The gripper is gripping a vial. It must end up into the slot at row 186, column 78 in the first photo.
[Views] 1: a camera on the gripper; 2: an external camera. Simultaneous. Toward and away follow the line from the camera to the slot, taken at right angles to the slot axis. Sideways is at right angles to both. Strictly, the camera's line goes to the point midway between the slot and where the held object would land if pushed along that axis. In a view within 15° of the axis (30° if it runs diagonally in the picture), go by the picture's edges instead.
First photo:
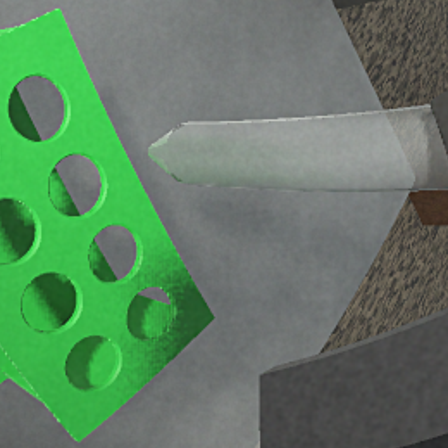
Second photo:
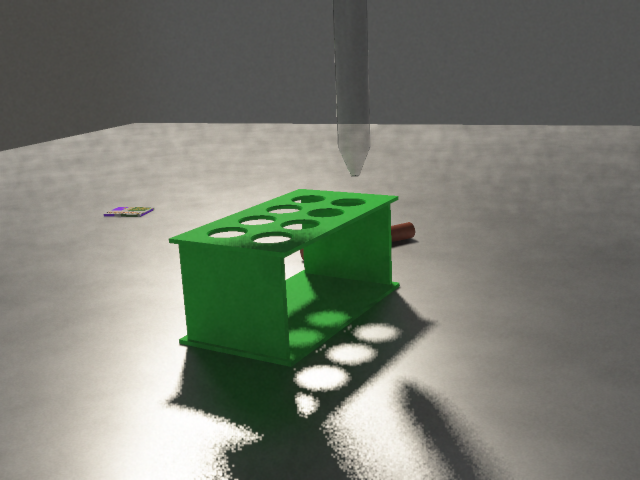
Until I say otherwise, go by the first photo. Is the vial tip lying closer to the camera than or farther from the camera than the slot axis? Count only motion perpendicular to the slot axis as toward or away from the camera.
Farther
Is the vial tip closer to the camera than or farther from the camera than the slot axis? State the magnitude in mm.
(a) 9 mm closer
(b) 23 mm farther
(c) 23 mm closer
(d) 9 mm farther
d
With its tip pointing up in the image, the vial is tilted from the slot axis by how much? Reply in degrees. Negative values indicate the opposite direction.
-0.4
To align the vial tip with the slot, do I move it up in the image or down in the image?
Down
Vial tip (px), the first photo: (153, 151)
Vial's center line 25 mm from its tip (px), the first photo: (223, 154)
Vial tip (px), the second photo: (355, 175)
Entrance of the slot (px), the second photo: (325, 212)
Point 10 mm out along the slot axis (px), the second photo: (324, 192)
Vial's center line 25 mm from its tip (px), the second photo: (353, 122)
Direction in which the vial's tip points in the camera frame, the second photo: [0.04, 0.97, 0.25]
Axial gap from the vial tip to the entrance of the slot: 18 mm
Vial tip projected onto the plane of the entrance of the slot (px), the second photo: (356, 213)
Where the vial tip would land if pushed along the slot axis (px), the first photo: (112, 148)
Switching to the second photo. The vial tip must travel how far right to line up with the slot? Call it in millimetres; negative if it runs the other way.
-15
